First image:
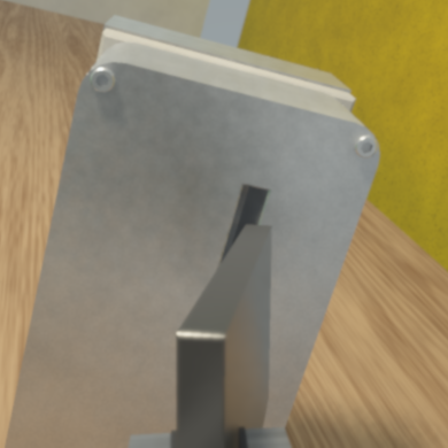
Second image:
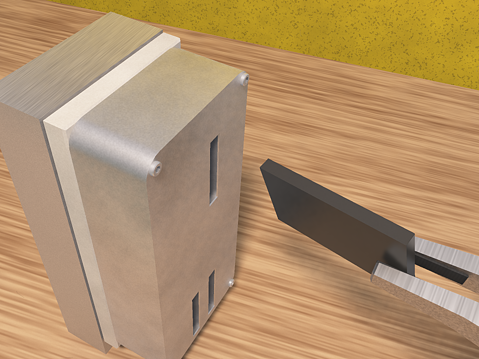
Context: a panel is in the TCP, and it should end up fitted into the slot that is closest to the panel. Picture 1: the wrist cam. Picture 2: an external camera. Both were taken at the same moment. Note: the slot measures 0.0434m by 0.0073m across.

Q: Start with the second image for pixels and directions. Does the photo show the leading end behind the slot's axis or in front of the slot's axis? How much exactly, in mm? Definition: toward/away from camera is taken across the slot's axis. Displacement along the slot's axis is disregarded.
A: 0.4 mm behind

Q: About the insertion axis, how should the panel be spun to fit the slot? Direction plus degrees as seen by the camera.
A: CW 15°

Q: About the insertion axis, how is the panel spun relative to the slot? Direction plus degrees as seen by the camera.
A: CCW 15°

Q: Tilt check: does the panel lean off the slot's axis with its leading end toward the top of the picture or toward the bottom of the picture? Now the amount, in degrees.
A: 5° up

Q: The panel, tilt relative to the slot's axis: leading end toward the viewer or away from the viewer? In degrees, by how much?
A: 17° away

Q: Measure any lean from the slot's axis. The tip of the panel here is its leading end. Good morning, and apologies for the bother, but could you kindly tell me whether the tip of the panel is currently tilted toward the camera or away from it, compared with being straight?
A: Away

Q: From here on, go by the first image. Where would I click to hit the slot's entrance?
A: (235, 257)

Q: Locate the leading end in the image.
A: (257, 311)

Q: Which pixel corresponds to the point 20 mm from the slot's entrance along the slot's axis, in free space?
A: (241, 292)

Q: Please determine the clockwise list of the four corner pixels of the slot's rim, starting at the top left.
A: (243, 185), (268, 191), (227, 324), (203, 320)

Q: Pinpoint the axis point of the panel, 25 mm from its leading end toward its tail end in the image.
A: (245, 351)

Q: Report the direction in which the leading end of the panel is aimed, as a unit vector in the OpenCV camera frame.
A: [0.12, -0.10, 0.99]

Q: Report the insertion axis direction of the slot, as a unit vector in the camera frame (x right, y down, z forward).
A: [-0.09, -0.32, 0.94]

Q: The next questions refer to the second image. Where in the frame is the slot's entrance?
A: (214, 171)

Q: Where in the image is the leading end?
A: (273, 190)

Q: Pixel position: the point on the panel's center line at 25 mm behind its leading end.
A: (314, 213)

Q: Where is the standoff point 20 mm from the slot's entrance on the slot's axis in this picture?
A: (249, 186)

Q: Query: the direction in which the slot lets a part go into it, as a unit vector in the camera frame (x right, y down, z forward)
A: [-0.87, -0.37, 0.31]

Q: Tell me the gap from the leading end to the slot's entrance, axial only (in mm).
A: 31.7

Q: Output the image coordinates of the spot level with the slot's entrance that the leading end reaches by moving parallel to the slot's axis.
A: (216, 166)

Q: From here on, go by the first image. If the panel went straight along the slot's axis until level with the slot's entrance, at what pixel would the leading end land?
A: (245, 253)

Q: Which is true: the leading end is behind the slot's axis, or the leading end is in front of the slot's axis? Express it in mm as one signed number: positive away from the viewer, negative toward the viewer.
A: -0.5

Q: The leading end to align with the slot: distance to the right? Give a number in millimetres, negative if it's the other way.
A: -3.0

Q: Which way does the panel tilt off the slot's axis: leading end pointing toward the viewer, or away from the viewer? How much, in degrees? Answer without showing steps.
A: 15° away

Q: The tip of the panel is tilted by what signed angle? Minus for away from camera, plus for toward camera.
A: -15°
